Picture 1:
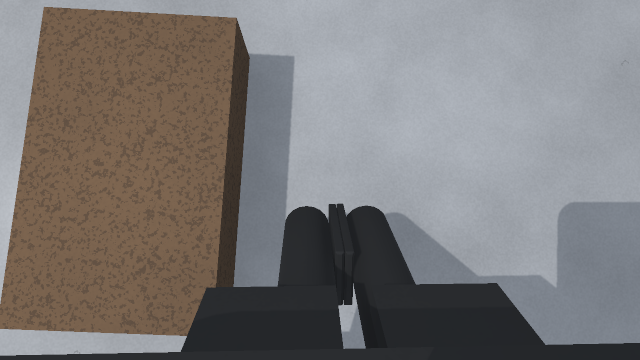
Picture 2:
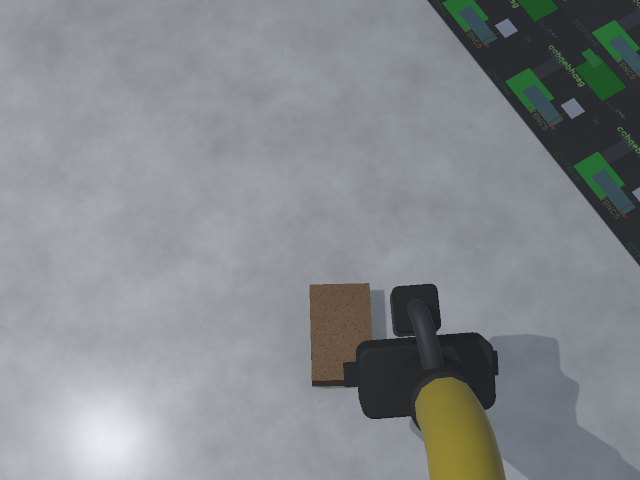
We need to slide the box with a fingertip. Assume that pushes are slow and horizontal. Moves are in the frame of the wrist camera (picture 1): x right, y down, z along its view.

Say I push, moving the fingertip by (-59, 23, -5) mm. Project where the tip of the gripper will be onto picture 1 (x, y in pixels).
(119, 313)

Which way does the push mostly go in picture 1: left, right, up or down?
left

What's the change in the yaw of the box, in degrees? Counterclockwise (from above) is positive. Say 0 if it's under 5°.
-39
